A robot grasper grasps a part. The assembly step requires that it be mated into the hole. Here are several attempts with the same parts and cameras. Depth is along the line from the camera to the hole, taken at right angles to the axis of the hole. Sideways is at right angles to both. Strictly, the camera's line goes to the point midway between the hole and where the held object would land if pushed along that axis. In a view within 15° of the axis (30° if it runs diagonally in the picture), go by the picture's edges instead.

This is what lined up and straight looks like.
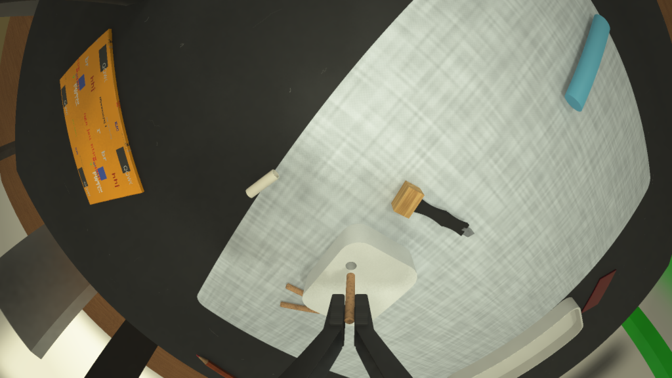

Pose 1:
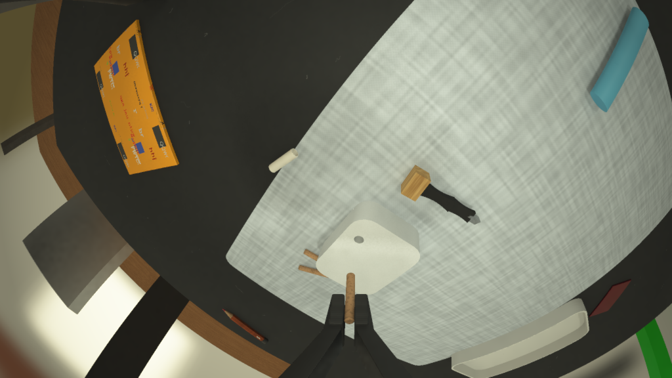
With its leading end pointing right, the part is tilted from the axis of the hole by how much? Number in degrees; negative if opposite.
-8
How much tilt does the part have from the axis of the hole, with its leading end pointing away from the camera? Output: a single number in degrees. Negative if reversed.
10

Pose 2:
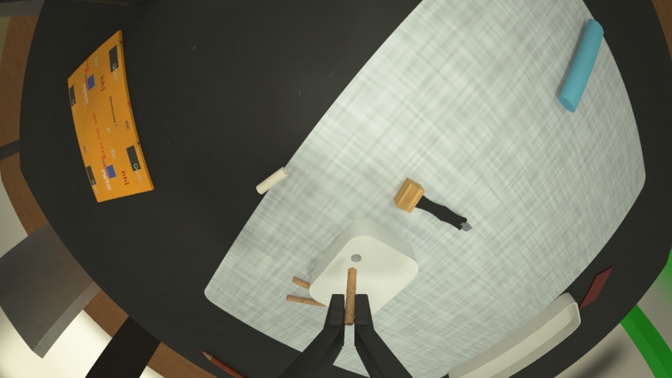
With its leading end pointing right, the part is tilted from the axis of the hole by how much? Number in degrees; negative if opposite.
2
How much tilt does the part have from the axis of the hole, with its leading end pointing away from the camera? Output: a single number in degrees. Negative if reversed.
-12

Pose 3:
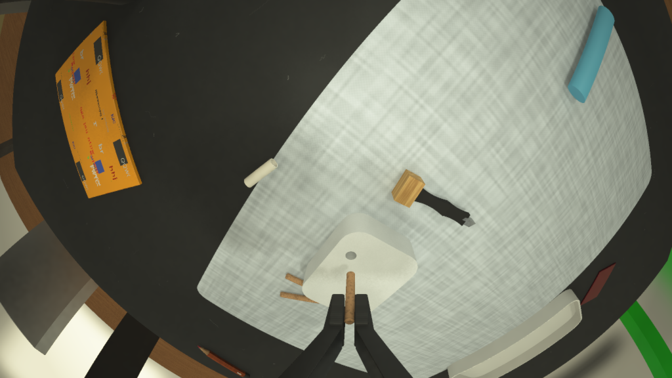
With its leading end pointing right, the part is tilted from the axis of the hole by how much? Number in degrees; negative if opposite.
0
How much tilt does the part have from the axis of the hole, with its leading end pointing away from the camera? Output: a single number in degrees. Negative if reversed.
0

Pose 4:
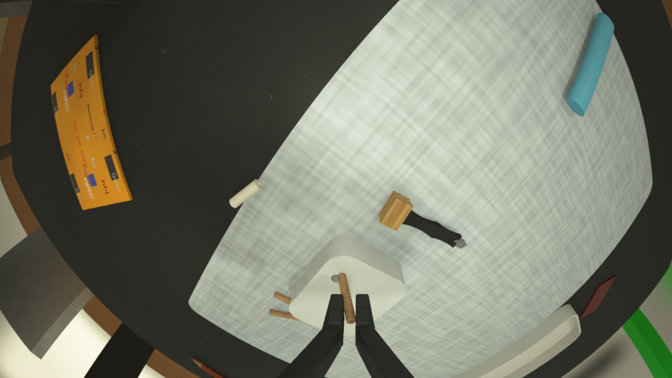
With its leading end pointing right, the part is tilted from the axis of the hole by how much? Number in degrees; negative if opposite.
-10
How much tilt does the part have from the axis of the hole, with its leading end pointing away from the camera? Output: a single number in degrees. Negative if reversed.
1

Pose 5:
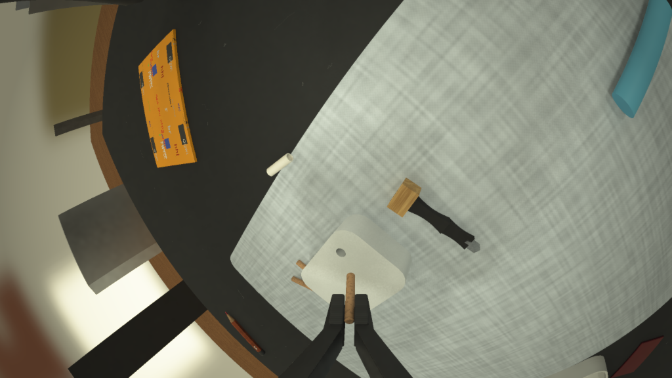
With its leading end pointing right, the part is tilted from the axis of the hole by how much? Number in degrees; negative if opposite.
-19
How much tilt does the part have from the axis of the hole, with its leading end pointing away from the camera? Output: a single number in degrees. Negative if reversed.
10

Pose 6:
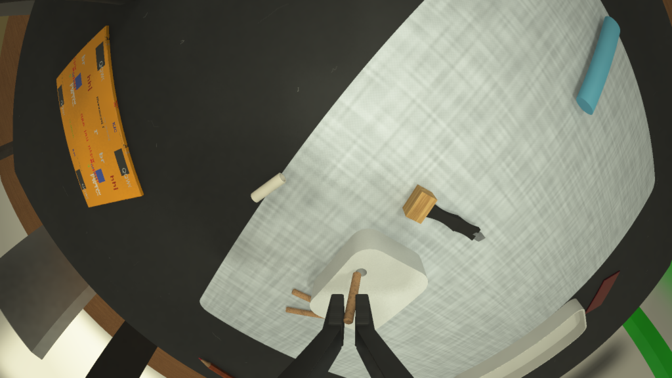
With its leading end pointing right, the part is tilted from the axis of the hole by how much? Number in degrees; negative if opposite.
7
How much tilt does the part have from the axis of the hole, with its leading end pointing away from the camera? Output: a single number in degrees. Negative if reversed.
-2
